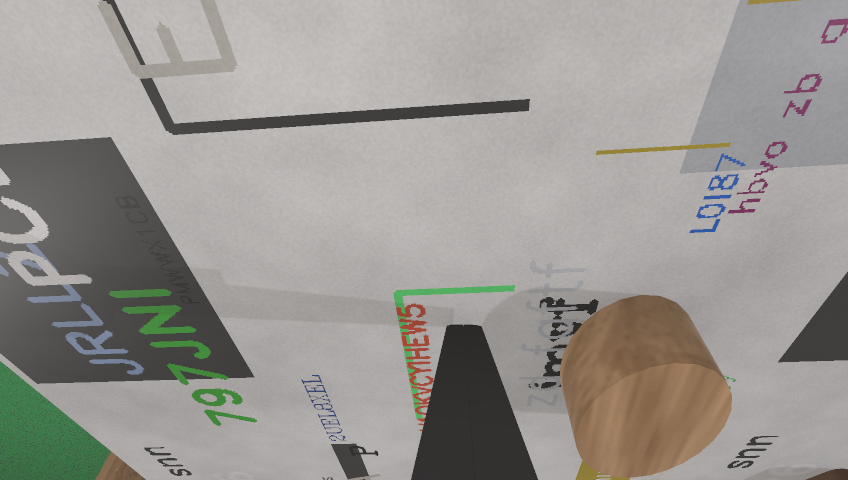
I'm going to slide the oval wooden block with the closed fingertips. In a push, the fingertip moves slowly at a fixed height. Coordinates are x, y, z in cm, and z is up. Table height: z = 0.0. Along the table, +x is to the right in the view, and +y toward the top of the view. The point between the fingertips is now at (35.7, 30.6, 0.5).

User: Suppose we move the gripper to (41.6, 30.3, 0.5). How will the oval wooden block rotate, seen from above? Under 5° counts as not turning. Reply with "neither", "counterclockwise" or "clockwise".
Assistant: clockwise
